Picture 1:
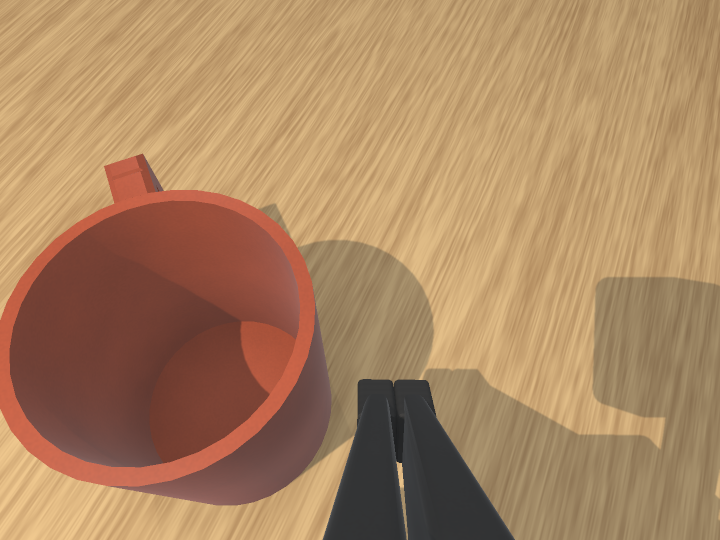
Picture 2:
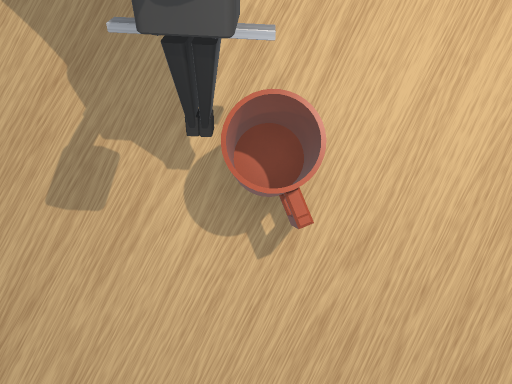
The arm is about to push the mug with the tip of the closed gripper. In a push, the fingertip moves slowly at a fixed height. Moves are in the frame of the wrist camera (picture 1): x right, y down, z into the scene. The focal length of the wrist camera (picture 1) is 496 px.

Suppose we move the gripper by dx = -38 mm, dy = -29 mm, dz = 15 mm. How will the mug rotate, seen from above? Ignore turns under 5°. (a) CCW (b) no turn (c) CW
a

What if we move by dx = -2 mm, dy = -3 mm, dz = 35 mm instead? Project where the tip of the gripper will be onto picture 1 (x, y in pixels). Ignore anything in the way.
(379, 366)

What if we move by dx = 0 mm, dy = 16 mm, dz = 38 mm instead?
(385, 417)

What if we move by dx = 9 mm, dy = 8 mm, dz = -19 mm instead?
(435, 455)
